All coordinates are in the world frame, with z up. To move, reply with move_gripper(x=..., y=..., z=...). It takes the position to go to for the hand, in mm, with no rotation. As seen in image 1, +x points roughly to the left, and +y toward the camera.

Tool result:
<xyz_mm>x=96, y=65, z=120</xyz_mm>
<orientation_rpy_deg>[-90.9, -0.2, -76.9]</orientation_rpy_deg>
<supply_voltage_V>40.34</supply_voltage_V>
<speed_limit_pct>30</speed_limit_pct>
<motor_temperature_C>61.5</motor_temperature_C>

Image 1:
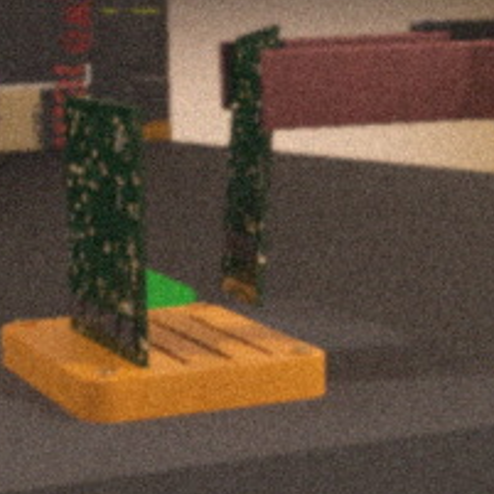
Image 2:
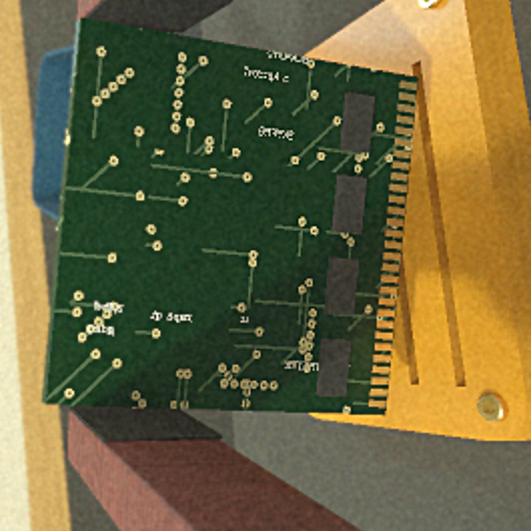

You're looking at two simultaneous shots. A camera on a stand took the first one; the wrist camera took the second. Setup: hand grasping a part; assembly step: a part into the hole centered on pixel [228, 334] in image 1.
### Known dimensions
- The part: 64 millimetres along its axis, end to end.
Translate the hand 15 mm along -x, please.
move_gripper(x=81, y=65, z=120)
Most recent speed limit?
30%
